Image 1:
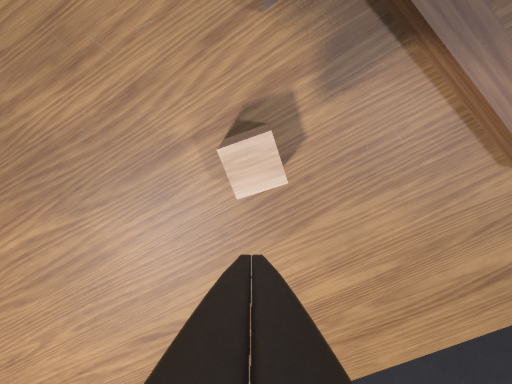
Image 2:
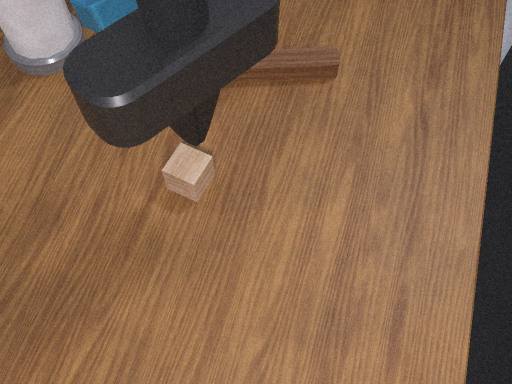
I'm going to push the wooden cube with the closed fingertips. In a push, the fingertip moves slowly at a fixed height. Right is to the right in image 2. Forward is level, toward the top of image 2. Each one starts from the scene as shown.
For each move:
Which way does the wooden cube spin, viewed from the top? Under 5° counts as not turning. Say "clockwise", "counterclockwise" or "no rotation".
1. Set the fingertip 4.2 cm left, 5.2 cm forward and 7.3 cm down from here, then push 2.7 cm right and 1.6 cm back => clockwise
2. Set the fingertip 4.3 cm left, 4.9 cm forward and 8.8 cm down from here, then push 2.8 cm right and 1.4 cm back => clockwise
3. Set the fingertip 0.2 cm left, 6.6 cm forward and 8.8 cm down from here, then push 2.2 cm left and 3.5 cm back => counterclockwise
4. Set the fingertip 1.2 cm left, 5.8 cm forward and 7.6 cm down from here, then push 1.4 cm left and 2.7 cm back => counterclockwise
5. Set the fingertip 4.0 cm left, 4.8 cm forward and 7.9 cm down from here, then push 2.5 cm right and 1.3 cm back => clockwise
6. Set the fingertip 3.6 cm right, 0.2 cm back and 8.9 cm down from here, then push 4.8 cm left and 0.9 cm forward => clockwise
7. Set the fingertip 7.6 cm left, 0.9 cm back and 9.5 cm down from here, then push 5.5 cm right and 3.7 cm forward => clockwise
